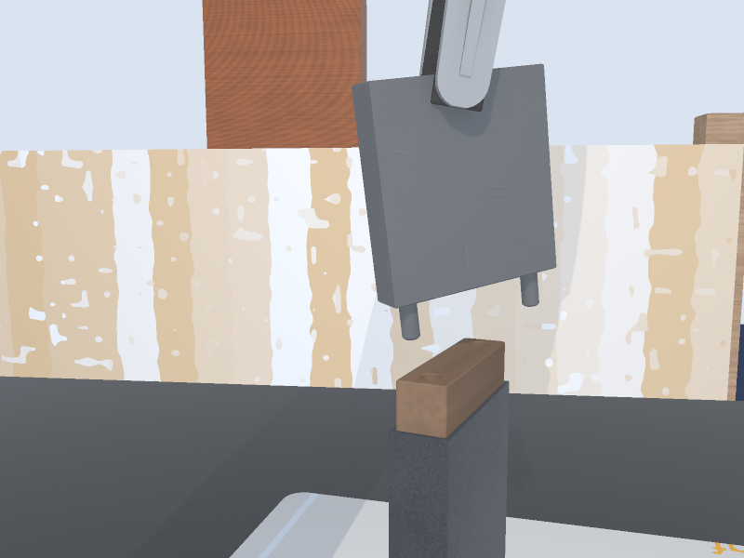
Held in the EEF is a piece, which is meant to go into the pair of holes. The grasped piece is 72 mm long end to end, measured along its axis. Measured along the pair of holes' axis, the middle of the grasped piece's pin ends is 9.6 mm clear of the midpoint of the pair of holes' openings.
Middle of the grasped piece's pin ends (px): (473, 320)

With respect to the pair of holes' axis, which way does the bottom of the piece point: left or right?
Right

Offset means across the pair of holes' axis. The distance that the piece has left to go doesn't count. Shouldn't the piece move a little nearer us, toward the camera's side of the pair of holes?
Yes

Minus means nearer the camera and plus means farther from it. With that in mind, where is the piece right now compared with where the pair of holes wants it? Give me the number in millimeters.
+9 mm
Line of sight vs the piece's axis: 73 deg
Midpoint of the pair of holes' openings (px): (456, 358)

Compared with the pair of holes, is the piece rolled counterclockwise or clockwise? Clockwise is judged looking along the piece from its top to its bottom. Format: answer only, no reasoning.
Clockwise

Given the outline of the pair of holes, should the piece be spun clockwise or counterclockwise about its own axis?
Counterclockwise
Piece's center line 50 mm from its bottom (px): (458, 152)

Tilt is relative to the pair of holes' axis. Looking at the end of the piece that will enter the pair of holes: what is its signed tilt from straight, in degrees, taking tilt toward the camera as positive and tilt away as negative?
-7°

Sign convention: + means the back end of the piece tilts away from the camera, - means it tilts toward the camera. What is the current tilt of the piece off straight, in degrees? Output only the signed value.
-7
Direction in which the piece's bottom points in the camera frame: [0.12, 0.97, 0.23]
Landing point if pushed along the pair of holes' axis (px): (473, 352)

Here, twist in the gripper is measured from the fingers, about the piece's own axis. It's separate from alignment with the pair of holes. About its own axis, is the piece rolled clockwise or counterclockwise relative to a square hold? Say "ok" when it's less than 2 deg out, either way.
Counterclockwise
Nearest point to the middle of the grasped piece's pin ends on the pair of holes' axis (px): (457, 326)
